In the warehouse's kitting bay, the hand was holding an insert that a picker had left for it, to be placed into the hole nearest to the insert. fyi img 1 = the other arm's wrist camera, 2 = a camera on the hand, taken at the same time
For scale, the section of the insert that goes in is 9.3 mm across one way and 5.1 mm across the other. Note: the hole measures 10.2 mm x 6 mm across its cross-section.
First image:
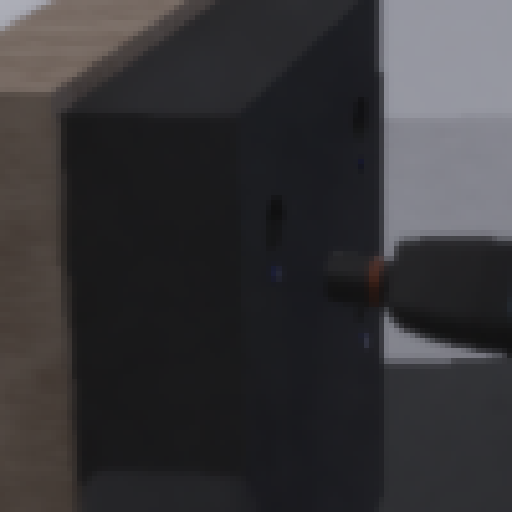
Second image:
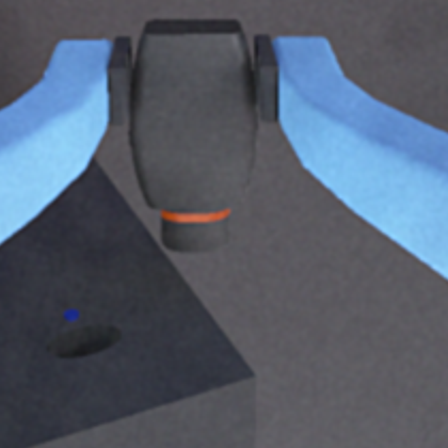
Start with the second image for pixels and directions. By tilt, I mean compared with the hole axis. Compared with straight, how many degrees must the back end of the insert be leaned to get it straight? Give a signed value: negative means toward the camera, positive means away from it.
-6°

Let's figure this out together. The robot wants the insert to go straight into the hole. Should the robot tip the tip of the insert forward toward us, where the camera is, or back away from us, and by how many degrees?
Back away from us, 6 degrees.

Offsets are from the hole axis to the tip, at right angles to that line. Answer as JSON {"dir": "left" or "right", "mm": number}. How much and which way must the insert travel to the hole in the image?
{"dir": "left", "mm": 15.1}

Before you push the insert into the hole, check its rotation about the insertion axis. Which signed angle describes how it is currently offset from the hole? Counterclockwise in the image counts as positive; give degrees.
-25°

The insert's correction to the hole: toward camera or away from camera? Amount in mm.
Toward camera, 7.1 mm.

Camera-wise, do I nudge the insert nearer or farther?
nearer

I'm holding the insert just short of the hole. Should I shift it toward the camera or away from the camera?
I should shift it toward the camera.
